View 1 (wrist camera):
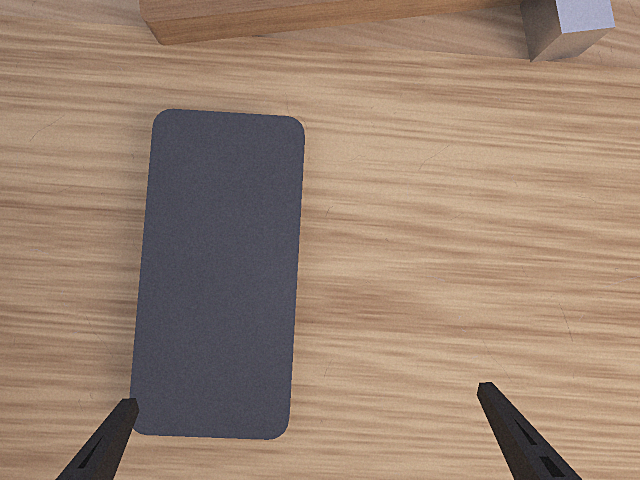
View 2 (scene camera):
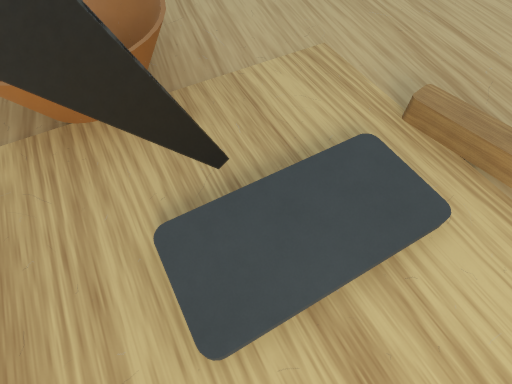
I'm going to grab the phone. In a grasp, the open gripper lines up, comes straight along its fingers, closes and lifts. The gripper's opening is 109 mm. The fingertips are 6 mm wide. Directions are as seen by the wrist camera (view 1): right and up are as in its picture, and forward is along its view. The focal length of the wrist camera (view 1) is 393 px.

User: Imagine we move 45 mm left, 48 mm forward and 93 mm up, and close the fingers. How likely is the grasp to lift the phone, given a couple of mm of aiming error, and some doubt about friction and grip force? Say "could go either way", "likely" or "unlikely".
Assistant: unlikely
